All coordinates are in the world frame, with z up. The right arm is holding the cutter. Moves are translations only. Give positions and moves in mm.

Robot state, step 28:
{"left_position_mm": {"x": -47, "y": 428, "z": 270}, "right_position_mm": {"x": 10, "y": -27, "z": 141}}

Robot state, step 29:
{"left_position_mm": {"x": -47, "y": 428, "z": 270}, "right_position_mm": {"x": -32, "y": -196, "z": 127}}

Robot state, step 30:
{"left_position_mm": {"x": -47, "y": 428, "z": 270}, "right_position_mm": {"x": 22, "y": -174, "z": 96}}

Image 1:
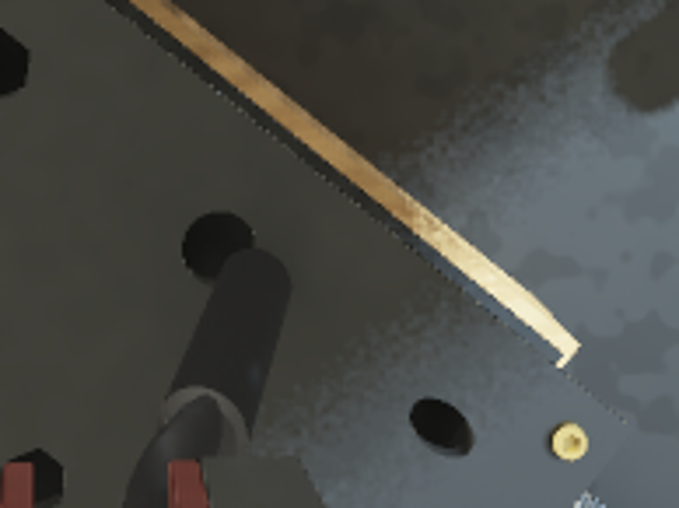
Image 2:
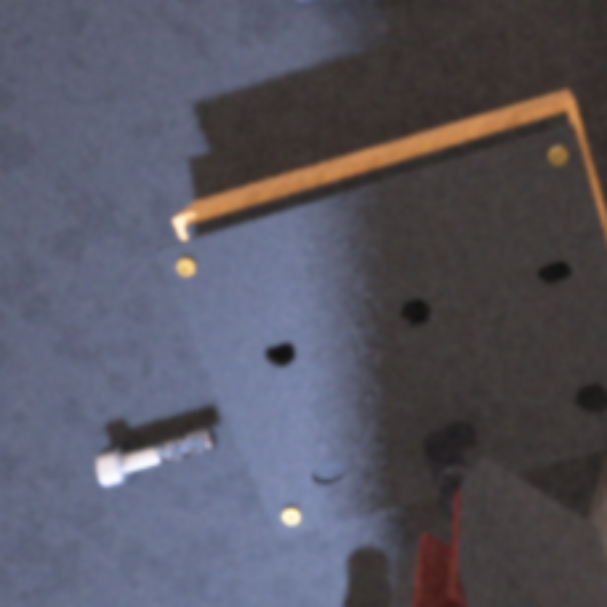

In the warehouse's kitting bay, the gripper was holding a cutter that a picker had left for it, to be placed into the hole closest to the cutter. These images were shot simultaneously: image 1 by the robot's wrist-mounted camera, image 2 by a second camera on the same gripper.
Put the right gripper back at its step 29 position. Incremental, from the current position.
{"x": -54, "y": -22, "z": 31}
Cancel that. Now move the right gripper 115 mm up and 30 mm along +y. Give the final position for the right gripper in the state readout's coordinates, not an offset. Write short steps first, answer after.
Now at {"x": 22, "y": -174, "z": 96}
Move by {"x": 0, "y": 30, "z": 115}
x: 22 + 0 = 22
y: -174 + 30 = -144
z: 96 + 115 = 211
Final answer: {"x": 22, "y": -144, "z": 211}
